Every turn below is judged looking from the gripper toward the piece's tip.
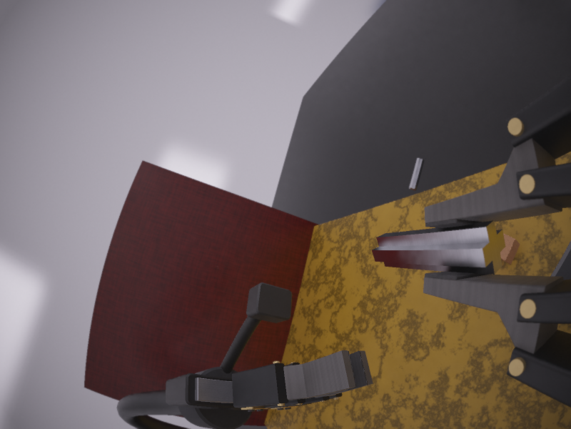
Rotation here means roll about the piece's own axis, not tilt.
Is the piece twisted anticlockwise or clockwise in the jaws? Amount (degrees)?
Anticlockwise, 22 degrees
